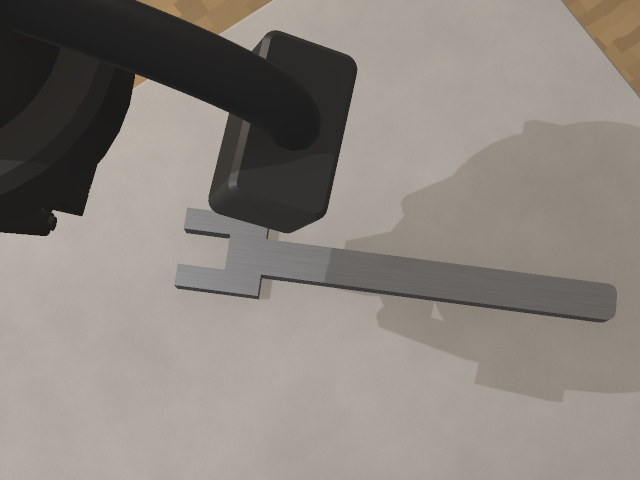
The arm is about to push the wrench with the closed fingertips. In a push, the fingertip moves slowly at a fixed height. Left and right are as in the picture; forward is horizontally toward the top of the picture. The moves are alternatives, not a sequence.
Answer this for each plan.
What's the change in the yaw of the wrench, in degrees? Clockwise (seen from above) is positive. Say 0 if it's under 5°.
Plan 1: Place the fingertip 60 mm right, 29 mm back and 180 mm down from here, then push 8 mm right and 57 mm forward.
18
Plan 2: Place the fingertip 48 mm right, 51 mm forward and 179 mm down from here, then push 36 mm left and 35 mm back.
-13
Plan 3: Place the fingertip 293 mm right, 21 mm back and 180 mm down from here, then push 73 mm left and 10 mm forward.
0
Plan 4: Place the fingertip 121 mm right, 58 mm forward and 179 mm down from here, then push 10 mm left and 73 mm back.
-11
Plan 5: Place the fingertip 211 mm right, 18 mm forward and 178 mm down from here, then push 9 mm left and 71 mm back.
25
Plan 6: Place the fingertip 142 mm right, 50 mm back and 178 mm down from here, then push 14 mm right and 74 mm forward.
-24
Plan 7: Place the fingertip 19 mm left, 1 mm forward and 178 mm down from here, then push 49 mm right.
0
